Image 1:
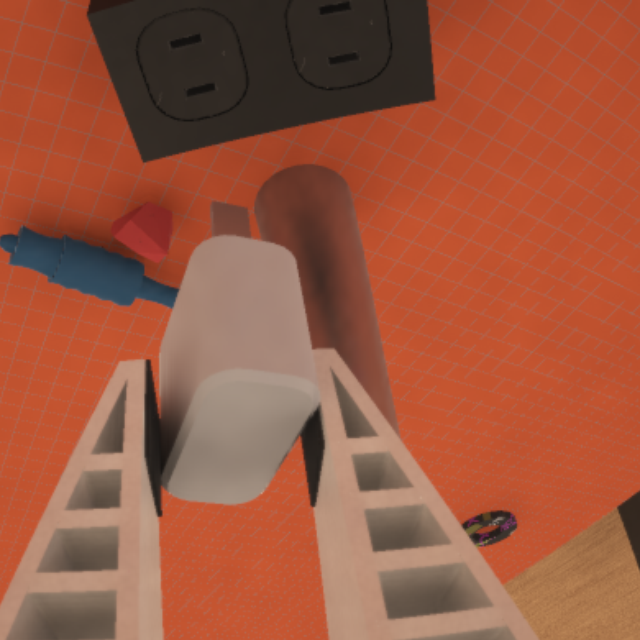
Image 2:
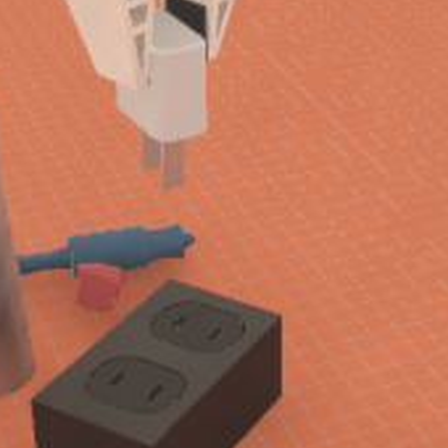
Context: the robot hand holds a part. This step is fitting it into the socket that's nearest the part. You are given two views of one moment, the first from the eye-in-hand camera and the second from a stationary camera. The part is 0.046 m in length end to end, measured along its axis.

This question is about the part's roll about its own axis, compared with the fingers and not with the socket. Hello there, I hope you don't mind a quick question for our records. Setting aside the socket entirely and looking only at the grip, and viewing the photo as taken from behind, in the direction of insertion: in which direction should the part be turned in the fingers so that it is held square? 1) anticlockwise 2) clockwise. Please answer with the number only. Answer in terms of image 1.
1
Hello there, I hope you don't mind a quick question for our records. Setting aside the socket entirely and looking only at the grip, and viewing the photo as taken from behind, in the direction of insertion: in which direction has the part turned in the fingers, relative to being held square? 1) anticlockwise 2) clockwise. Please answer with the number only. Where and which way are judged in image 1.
2
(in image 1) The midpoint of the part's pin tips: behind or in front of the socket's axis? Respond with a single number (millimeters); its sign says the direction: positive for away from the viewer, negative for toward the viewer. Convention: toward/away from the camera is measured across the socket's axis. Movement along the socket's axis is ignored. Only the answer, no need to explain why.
9.6
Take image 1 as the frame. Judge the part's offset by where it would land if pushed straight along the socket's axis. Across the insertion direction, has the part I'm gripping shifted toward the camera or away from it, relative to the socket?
It has shifted away from the camera.
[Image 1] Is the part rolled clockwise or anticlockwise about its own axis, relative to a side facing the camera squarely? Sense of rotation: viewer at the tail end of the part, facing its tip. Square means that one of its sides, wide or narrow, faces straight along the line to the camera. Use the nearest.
Clockwise
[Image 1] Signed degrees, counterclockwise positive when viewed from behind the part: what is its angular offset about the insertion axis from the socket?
-30
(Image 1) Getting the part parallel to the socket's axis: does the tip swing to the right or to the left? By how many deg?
1 deg left
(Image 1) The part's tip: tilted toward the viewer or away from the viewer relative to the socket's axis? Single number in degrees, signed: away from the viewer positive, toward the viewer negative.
0
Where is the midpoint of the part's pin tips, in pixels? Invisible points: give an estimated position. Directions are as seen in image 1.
(218, 233)
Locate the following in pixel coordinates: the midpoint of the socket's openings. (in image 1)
(193, 66)
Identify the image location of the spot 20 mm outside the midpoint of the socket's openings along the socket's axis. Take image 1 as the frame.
(195, 109)
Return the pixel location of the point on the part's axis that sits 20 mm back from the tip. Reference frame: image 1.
(224, 314)
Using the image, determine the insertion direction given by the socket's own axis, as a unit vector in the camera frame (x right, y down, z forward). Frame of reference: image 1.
[-0.09, -0.79, 0.61]
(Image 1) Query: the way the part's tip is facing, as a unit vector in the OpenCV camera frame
[-0.08, -0.79, 0.61]
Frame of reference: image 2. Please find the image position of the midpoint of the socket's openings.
(197, 326)
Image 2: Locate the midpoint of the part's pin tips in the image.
(163, 178)
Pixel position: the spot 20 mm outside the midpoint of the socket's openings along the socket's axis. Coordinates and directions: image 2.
(195, 270)
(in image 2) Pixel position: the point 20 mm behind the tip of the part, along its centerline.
(161, 114)
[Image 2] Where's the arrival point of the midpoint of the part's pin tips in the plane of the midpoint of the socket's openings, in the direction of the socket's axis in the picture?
(168, 317)
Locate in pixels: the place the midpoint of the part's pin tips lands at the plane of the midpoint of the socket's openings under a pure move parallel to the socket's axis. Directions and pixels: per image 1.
(206, 103)
